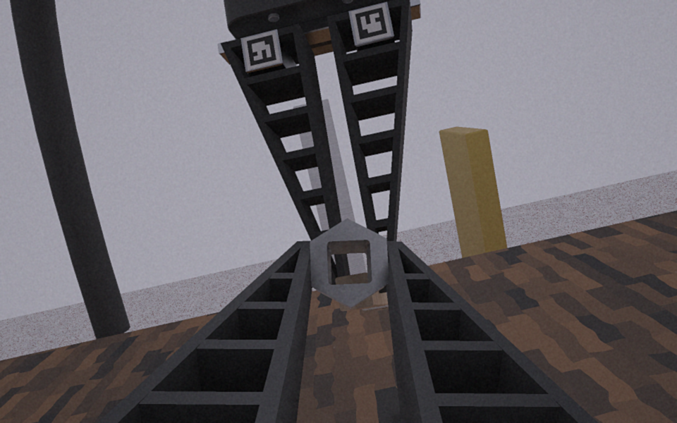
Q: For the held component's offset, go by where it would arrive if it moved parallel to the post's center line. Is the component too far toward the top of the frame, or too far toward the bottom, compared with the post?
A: Too far toward the top

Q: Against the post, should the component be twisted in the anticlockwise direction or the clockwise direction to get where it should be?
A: anticlockwise

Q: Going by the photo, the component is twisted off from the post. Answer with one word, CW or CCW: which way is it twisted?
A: CW

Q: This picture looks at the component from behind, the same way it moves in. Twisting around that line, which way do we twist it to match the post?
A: Counterclockwise.

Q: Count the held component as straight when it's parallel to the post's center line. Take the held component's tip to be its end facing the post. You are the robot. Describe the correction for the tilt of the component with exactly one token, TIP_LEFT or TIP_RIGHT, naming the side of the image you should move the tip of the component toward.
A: TIP_RIGHT

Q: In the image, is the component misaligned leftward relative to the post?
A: Yes

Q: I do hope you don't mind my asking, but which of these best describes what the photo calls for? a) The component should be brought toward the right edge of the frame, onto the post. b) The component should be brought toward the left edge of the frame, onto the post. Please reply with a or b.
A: a

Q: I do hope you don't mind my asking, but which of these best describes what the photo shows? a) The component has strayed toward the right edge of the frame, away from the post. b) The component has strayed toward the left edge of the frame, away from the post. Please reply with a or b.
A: b
